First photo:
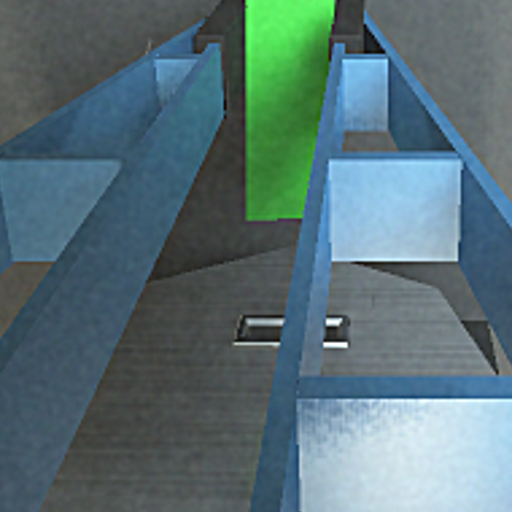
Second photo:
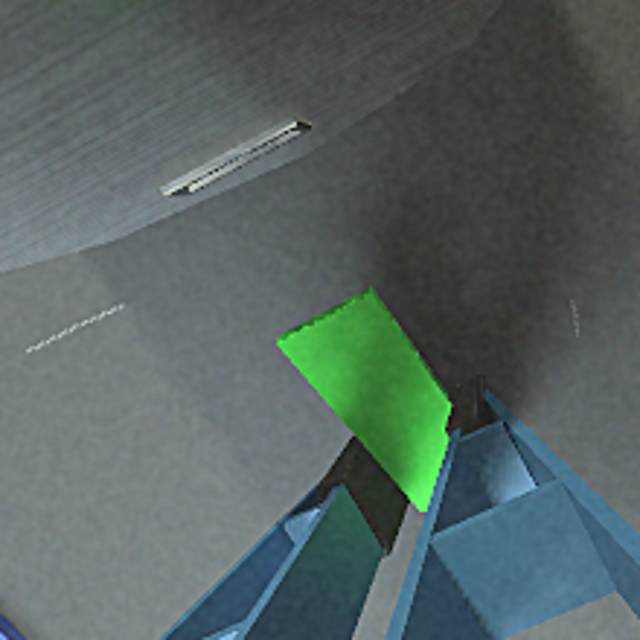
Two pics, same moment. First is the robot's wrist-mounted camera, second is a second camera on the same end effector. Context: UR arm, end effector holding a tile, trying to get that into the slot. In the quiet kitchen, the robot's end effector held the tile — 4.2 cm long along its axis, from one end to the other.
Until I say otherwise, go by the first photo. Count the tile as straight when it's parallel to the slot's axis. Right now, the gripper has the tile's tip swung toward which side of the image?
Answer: Left
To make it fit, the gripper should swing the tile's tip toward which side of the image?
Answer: Right
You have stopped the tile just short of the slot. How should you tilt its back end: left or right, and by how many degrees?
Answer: Left, 2.0°
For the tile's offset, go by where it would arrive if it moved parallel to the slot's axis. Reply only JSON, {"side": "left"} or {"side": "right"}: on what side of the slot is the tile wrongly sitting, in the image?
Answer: {"side": "right"}
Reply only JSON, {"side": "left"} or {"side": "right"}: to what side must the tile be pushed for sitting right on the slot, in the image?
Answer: {"side": "left"}
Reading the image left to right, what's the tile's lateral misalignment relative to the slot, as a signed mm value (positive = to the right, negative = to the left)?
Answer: +0.9 mm
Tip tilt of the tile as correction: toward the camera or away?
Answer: As correction, the tip should be tilted 21.5° away from the camera.
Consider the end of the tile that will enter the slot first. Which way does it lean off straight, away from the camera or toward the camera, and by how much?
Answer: Toward the camera, 21.5°
